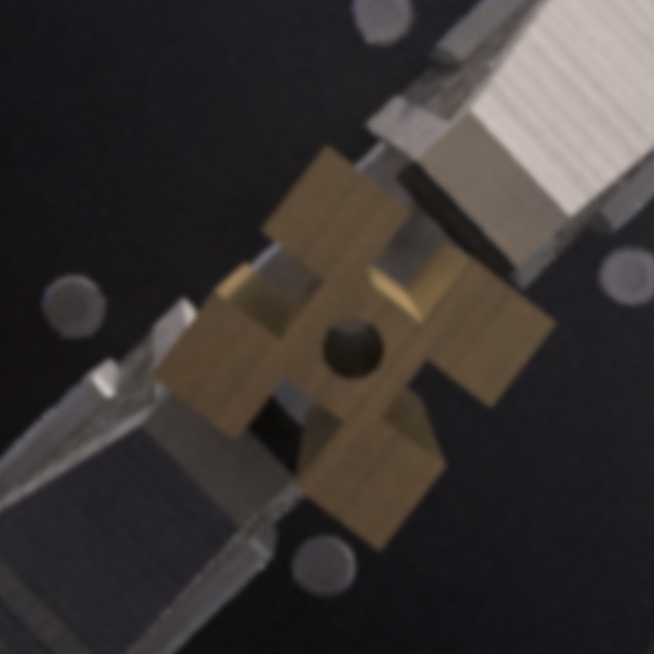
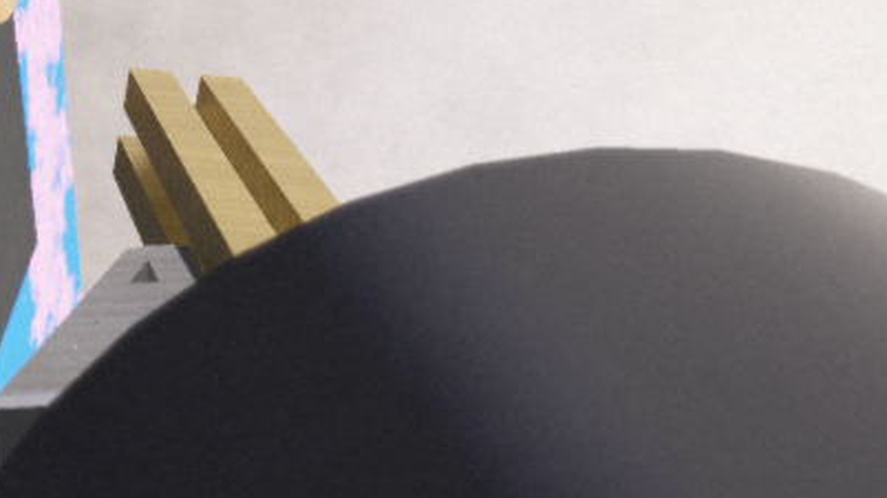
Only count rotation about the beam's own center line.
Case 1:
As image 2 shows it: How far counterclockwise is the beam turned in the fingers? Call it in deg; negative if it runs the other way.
-9

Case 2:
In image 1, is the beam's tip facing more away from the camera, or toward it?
toward
